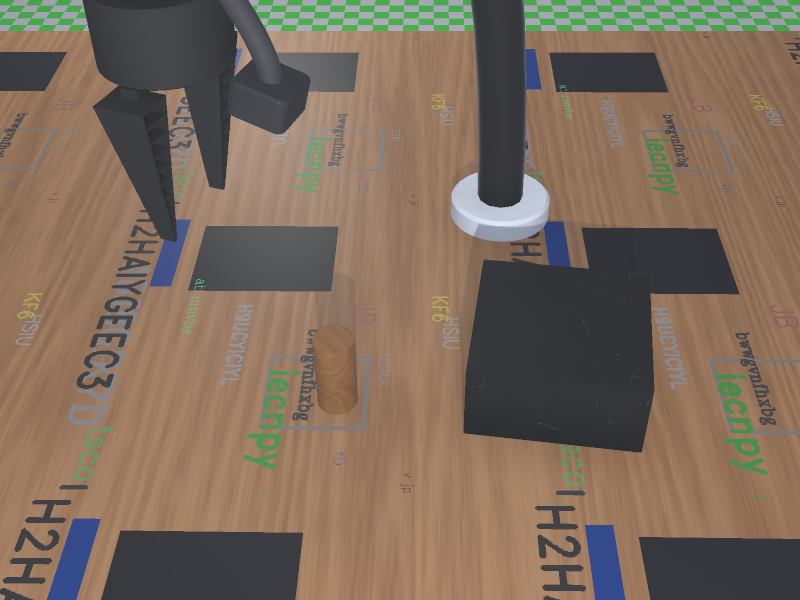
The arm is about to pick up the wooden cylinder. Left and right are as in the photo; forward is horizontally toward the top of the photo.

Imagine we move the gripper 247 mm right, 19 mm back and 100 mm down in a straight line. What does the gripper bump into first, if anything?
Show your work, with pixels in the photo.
Path of the gripper's tip: [193, 212] to [546, 336]
Height above the table: 151 mm to 51 mm
After 237 mm, a finger hits the box at [502, 355].
Answer: The box
